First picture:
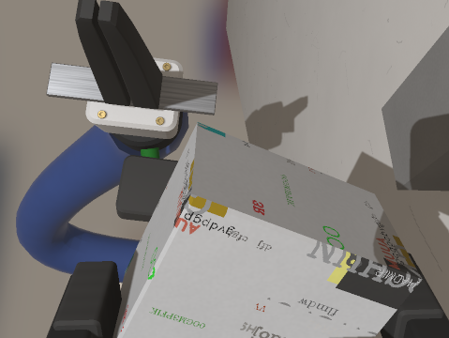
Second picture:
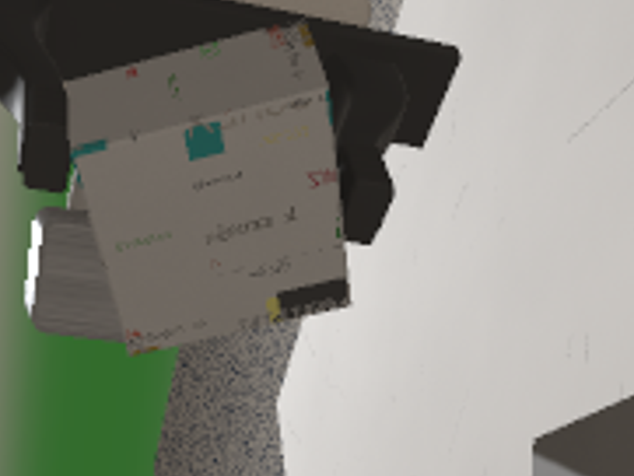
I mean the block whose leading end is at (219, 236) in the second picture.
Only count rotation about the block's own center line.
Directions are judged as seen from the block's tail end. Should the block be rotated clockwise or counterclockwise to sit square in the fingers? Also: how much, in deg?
Counterclockwise, 25.7°

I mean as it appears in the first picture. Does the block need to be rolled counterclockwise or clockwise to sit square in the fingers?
Counterclockwise

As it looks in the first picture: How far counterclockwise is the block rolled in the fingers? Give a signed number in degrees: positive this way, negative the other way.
-25.7

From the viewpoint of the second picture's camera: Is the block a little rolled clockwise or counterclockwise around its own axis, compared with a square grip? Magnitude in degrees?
Counterclockwise, 25.7°

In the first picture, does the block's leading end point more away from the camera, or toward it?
Away
